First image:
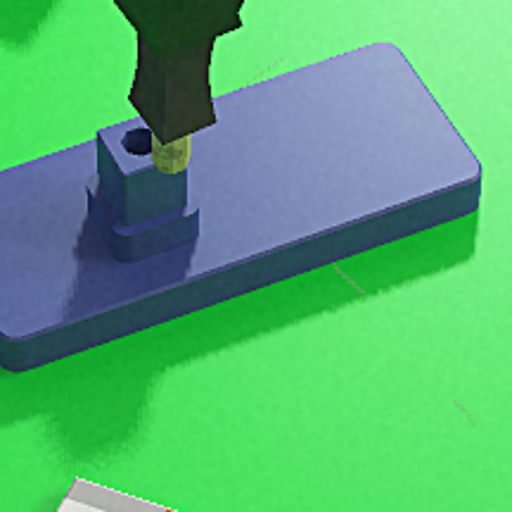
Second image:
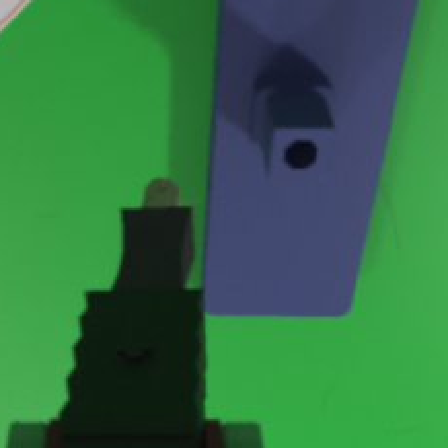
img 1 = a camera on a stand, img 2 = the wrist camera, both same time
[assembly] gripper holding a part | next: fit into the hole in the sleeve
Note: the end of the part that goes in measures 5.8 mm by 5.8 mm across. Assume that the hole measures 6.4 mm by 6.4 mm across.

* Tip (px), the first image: [170, 160]
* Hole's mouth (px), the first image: [140, 141]
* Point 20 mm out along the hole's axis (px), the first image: [138, 58]
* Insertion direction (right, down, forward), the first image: [0.08, 0.65, 0.76]
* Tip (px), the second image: [162, 192]
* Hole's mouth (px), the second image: [300, 154]
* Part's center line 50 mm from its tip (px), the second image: [139, 409]
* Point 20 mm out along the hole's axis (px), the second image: [315, 211]
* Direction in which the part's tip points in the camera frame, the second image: [0.10, -0.65, 0.75]
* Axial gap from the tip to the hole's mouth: 24.4 mm
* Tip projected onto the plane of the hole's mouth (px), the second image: [162, 124]
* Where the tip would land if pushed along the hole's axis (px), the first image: [172, 261]

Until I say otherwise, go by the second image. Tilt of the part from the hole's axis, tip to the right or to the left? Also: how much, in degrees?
Right, 4°

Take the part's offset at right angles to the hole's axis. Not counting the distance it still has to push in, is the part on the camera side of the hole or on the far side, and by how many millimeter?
On the camera side, 11.4 mm.

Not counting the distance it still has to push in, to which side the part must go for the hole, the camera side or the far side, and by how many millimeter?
To the far side, 11.4 mm.

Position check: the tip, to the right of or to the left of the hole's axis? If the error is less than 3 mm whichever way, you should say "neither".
Left

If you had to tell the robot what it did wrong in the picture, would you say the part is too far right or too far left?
I'd say it's too far left.

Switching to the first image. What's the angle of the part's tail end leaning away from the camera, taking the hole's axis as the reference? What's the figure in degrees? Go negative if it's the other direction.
-3

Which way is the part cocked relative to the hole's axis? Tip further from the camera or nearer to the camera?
Further
